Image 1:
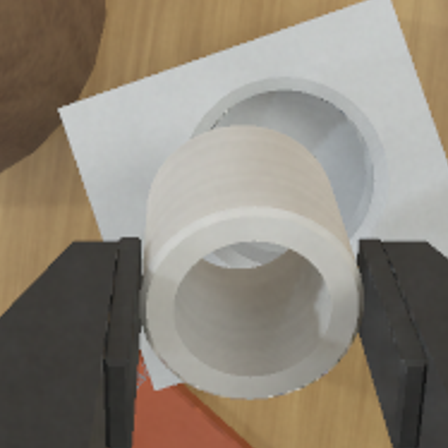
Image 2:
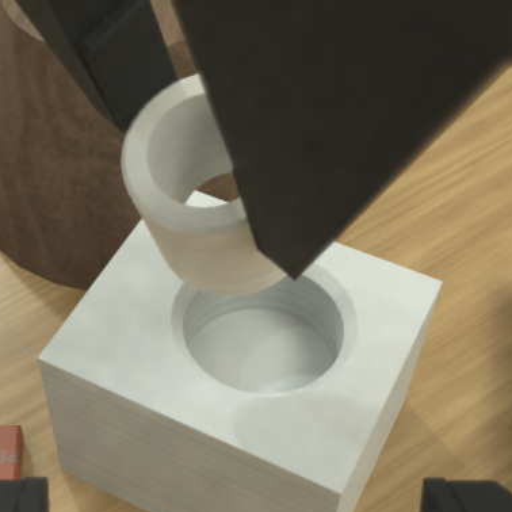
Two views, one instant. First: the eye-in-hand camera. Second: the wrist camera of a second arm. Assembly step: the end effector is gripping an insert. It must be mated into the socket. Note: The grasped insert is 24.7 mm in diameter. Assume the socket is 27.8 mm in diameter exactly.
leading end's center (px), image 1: (240, 211)
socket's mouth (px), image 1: (284, 180)
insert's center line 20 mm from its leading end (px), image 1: (250, 295)
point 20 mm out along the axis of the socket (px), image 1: (286, 195)
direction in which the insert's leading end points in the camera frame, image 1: [-0.01, -0.35, 0.94]
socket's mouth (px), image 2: (263, 319)
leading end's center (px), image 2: (234, 221)
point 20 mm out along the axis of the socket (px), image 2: (271, 240)
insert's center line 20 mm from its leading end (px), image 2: (213, 159)
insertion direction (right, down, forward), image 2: [0.01, 0.60, 0.80]
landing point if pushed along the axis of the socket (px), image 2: (230, 305)
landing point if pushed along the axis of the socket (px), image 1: (245, 193)
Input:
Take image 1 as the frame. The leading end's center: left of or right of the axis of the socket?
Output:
left
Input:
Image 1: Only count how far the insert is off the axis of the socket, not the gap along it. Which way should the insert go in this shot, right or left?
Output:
It should go right.
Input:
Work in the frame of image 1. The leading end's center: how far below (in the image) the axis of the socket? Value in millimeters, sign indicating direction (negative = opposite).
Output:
2
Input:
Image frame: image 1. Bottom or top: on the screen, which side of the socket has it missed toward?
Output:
bottom
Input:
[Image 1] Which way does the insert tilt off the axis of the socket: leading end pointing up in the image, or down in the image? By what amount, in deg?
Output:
up, 20.0°
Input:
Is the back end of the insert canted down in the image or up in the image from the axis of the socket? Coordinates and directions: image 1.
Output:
down
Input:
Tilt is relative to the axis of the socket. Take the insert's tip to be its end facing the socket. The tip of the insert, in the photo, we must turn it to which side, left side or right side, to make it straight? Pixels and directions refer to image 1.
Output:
right
